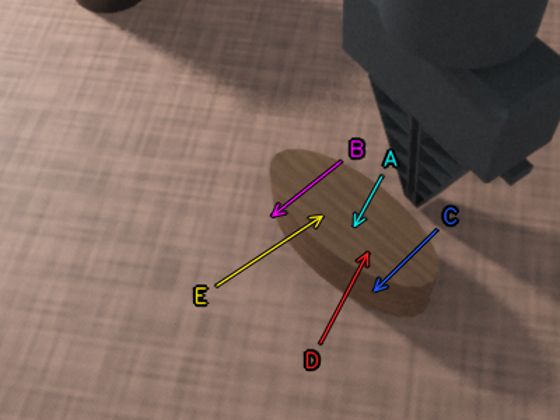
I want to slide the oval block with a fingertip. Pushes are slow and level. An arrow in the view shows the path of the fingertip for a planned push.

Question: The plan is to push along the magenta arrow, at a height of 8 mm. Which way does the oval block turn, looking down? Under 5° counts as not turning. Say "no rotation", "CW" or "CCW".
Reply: CCW

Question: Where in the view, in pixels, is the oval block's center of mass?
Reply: [349, 231]

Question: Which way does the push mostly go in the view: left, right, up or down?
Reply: left

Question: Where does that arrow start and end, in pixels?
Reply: From [341, 161] to [273, 215]
